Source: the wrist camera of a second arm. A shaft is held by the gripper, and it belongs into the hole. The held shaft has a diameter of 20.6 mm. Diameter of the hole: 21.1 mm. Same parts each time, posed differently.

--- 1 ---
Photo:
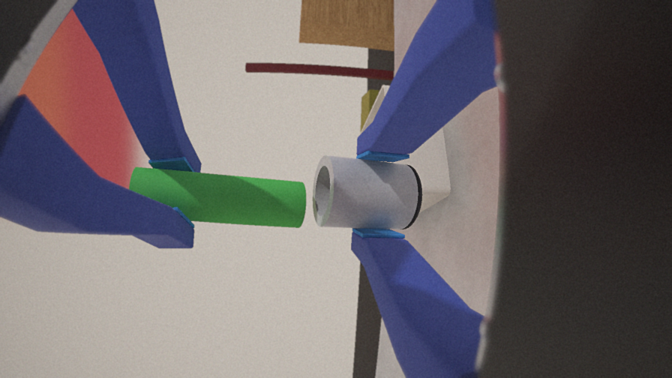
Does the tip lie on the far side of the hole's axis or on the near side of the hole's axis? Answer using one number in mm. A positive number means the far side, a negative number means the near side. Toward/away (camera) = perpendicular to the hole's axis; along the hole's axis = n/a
12.1

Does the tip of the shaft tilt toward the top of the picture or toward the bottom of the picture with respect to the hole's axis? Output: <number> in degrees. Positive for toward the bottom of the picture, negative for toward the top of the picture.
0.5

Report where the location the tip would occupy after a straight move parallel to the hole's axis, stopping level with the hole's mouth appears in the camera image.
(313, 205)

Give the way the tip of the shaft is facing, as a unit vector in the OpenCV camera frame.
[0.93, 0.08, 0.36]

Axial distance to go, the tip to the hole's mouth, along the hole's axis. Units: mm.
6.3 mm

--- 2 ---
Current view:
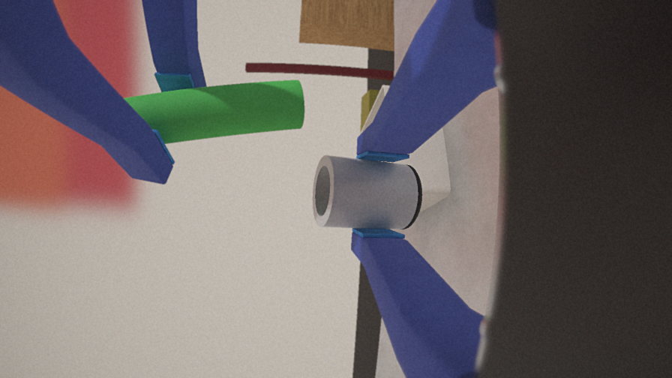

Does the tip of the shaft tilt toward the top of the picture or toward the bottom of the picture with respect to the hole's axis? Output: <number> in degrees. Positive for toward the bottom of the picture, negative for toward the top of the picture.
-11.6

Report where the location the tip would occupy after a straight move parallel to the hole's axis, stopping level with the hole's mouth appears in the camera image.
(328, 108)

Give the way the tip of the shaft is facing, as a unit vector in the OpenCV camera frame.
[0.94, -0.13, 0.32]

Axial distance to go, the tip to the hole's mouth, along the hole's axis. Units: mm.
13.2 mm

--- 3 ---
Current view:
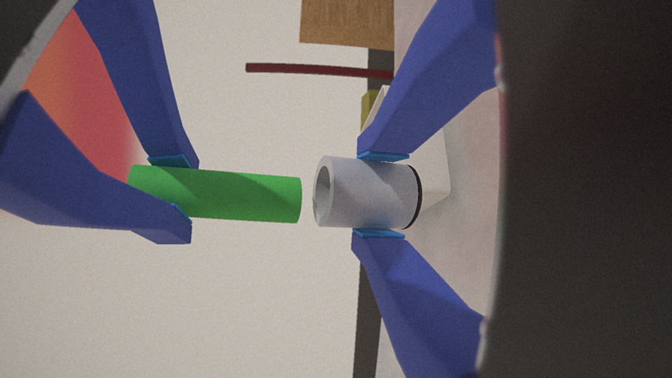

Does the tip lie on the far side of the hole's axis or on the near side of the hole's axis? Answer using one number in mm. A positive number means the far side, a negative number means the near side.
11.9

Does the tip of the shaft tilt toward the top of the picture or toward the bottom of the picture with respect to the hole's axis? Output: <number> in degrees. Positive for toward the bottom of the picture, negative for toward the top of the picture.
0.0

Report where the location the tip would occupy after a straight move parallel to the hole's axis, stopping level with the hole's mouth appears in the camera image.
(313, 201)

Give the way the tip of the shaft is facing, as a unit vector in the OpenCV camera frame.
[0.94, 0.07, 0.33]

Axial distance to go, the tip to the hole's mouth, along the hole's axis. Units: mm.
7.9 mm

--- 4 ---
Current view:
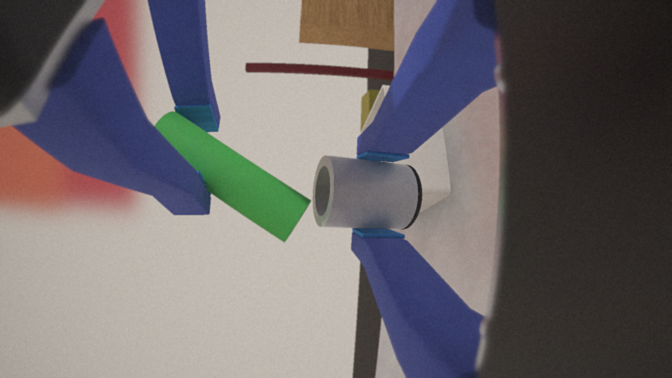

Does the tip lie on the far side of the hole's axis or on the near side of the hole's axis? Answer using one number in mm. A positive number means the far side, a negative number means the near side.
0.8

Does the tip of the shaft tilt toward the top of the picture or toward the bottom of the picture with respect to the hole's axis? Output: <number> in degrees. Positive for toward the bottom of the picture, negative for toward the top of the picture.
29.1

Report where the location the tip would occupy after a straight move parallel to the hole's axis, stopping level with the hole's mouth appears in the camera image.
(319, 222)

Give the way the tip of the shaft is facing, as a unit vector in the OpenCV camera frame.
[0.84, 0.54, 0.02]

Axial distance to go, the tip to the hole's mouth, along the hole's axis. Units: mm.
9.3 mm

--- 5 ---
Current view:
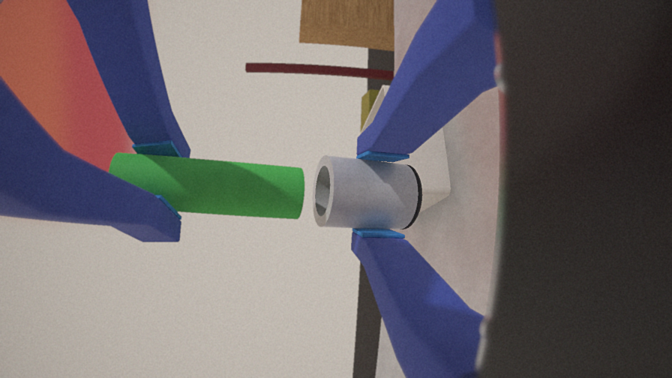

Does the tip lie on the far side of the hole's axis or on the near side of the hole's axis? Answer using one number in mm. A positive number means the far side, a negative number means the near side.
-3.0

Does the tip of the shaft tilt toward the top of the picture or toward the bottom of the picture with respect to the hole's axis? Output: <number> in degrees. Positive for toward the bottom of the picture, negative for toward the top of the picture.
0.0

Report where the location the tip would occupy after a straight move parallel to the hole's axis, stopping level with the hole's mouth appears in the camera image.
(323, 195)

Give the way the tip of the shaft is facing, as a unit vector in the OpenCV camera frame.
[0.94, 0.07, 0.33]

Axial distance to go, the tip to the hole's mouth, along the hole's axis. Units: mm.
10.7 mm

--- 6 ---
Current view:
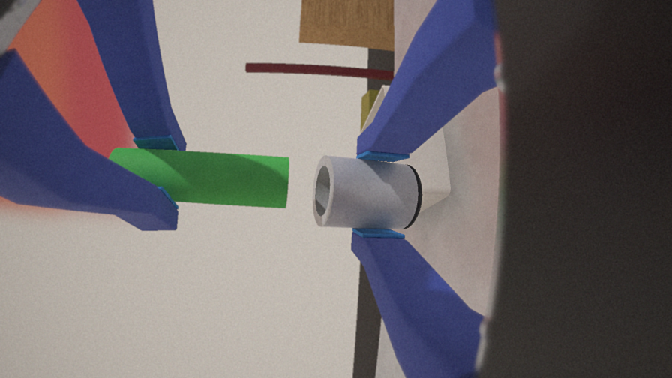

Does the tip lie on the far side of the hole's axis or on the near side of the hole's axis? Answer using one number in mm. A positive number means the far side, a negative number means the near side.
-0.9

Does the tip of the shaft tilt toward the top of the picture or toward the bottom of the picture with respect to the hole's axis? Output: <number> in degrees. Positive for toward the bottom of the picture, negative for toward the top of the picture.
-0.9

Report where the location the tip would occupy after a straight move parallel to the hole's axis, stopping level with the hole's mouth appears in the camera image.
(323, 185)

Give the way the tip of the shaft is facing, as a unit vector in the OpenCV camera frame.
[0.98, 0.06, 0.21]

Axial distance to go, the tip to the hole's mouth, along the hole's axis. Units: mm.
15.2 mm
